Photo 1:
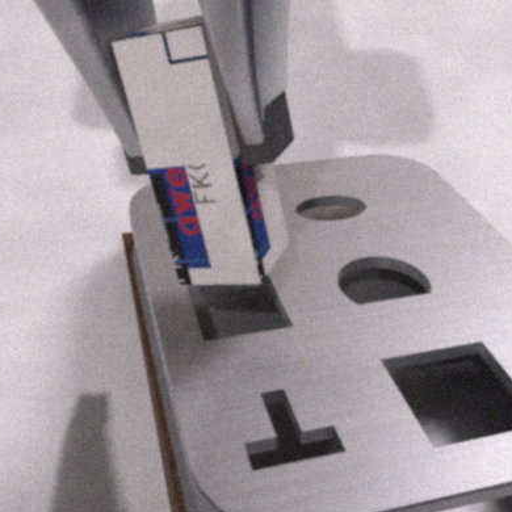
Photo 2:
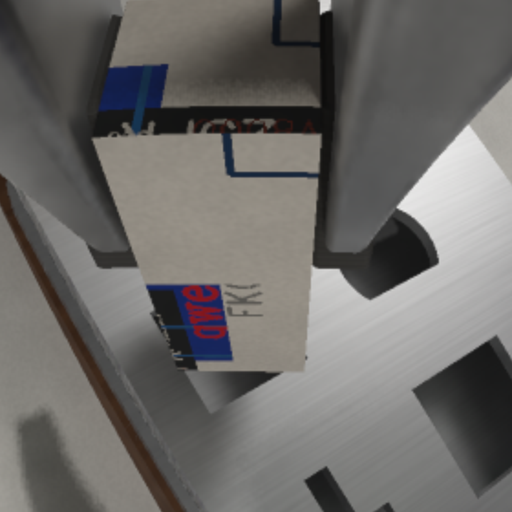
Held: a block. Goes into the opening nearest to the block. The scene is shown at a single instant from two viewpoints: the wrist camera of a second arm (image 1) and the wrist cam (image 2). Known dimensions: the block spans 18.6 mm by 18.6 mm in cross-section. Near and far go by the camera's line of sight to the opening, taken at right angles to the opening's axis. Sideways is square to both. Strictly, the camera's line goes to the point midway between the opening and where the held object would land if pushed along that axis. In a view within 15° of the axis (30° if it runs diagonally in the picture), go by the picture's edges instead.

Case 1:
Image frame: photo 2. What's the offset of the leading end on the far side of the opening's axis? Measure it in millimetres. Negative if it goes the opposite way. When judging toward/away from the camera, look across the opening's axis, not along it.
-1
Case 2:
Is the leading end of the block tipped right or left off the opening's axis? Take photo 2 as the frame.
right
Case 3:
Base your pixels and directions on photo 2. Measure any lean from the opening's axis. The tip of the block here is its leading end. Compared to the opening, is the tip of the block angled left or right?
Right.
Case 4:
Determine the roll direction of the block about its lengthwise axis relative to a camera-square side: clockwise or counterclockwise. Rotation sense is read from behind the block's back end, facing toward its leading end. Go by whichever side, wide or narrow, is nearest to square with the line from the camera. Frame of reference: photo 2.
clockwise
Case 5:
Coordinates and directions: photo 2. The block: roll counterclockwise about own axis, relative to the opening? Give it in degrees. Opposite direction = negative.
-35
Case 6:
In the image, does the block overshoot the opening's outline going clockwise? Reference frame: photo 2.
Yes.
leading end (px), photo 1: (235, 263)
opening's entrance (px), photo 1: (238, 305)
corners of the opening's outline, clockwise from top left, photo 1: (186, 285), (267, 274), (293, 326), (203, 341)
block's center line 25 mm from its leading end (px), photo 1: (209, 154)
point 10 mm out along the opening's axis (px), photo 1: (238, 269)
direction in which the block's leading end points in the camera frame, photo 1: [0.22, 0.91, 0.35]
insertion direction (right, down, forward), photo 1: [-0.01, 0.86, 0.52]
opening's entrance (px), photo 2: (229, 335)
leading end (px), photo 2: (243, 314)
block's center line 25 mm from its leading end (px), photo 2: (232, 221)
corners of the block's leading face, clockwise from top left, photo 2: (187, 261), (305, 262), (304, 372), (178, 370)
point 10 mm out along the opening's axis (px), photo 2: (242, 314)
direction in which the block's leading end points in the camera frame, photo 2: [-0.01, 0.30, 0.95]
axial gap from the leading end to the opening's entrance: 12 mm
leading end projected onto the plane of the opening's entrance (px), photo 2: (228, 339)
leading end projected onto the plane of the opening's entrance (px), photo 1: (235, 307)
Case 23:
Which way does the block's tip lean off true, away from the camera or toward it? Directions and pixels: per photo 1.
Toward
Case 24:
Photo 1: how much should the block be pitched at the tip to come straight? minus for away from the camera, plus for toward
-10°
